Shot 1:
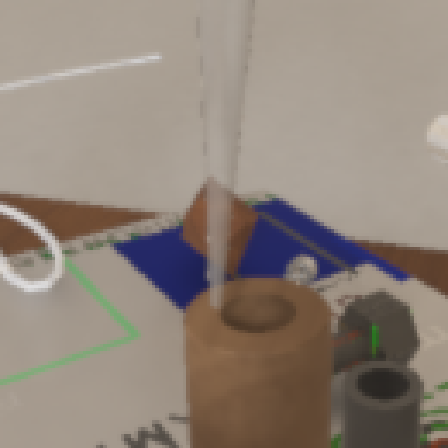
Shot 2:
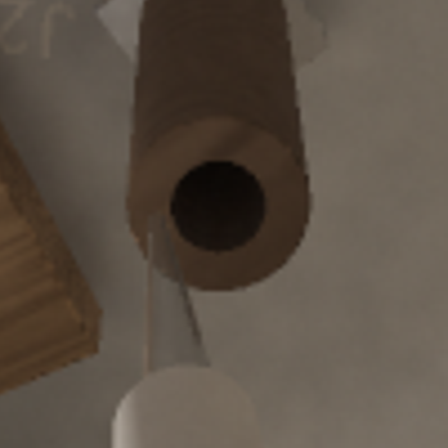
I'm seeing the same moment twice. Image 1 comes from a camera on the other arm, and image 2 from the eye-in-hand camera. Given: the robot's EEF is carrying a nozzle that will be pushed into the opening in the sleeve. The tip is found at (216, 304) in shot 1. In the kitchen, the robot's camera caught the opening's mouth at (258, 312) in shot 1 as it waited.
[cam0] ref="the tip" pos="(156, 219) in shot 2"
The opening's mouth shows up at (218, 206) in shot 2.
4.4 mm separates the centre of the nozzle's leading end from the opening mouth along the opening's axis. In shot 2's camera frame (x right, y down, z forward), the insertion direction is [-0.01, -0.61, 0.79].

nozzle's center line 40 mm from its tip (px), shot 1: (224, 47)
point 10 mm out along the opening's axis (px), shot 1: (257, 255)
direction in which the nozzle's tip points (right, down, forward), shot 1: [-0.07, 0.96, 0.26]
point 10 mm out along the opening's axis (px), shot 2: (219, 238)
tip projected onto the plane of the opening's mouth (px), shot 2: (157, 205)
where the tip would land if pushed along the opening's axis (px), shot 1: (217, 329)
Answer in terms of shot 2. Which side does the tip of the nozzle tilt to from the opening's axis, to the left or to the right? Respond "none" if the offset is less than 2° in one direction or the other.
left
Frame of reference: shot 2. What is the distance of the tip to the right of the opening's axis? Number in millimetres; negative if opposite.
-8
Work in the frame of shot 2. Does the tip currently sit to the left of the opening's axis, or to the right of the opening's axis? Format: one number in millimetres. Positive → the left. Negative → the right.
8
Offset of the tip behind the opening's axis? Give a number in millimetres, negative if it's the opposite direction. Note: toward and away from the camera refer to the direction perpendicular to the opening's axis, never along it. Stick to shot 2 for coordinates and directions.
0
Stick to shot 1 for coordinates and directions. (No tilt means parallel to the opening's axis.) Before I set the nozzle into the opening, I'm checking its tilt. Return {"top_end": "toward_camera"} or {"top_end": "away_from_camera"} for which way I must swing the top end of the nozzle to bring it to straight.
{"top_end": "toward_camera"}
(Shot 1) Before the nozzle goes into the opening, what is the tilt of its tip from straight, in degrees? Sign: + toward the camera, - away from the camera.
+2°
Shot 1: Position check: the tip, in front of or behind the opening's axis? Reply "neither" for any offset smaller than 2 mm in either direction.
in front
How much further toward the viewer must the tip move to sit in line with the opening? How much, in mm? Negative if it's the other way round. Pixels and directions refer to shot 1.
-5
